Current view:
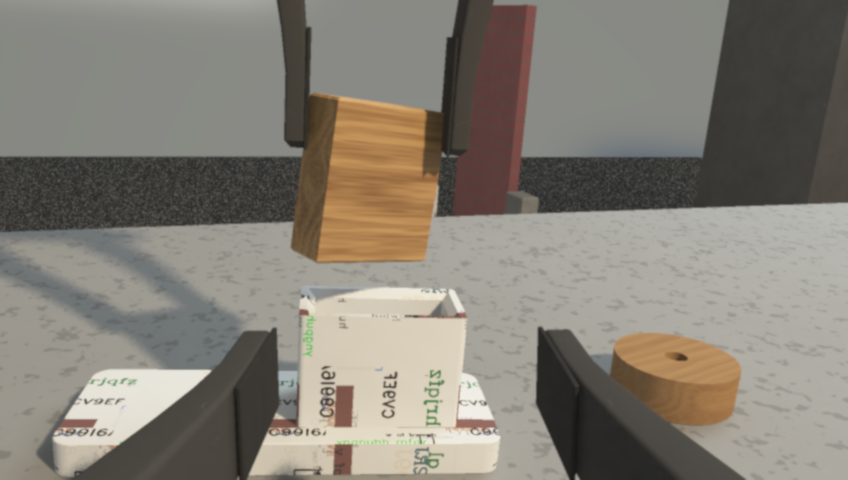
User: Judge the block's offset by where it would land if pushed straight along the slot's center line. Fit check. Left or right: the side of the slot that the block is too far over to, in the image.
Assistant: Left

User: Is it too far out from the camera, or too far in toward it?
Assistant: Too far in toward the camera, 2.3 mm.

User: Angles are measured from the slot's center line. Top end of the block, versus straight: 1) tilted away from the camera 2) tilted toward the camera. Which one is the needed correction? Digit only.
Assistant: 2

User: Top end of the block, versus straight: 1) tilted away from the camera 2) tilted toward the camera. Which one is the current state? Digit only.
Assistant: 1

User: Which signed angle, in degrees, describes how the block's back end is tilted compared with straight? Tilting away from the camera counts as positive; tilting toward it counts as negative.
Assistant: +4°

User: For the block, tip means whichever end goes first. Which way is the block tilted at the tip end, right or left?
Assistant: Left

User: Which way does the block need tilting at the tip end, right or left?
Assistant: Right

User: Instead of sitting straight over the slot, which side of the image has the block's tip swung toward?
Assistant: Left
